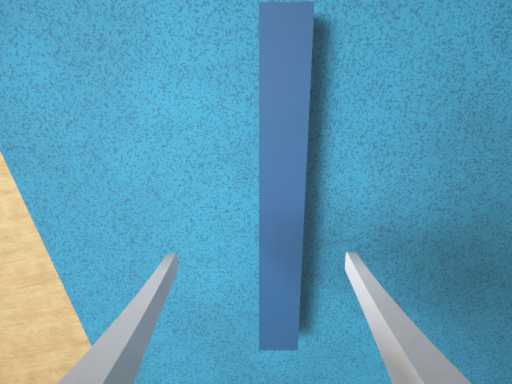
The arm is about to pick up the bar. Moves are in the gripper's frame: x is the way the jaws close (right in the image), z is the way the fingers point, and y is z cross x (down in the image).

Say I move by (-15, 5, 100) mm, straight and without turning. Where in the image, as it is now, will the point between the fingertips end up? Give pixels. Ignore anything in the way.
(240, 197)

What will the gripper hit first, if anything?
The bar
